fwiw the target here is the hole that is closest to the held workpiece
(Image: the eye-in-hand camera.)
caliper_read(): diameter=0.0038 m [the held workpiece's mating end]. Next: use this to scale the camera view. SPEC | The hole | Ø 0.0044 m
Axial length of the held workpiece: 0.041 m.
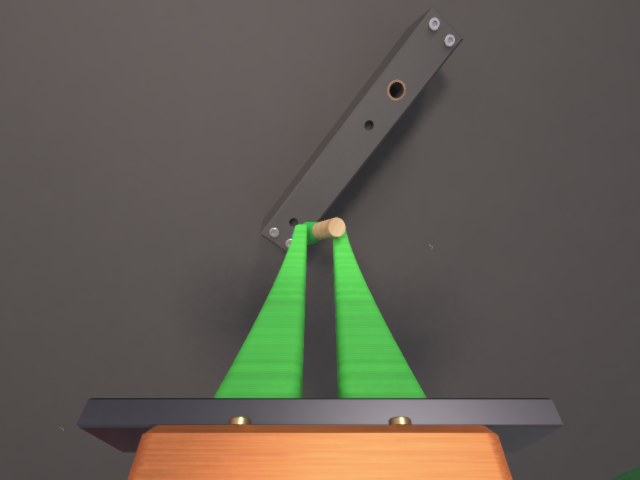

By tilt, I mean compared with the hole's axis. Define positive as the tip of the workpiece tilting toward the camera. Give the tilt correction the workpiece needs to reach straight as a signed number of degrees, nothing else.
19
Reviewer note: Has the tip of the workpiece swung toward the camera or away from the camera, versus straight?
The tip has swung 19° away from the camera.
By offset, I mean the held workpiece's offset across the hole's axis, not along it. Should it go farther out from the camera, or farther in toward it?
Farther in toward the camera, 3.1 mm.
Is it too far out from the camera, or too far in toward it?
Too far out from the camera, 3.1 mm.
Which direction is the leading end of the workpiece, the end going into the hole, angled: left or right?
left
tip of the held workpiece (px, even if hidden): (295,236)
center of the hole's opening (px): (293,222)
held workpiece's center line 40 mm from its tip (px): (335,227)
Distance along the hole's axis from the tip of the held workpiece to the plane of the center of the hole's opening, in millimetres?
Hard to tell when looking along the axis: about 1 to 19 mm. A side view would help.
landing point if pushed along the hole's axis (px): (294,228)
